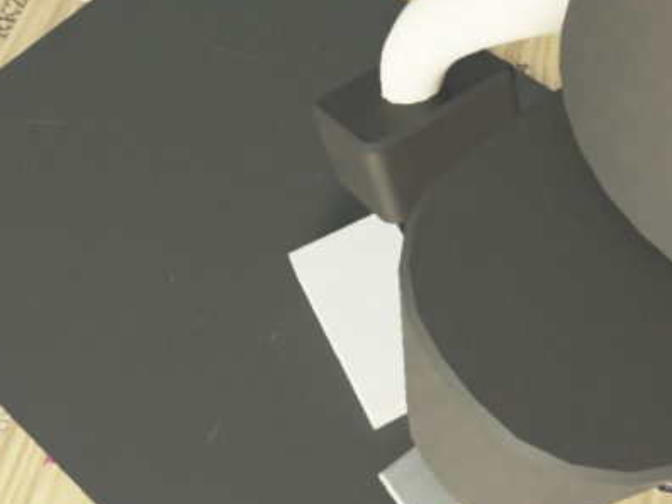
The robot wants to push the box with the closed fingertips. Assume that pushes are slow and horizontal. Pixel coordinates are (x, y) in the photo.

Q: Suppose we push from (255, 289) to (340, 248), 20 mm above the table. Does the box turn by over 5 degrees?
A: Yes.
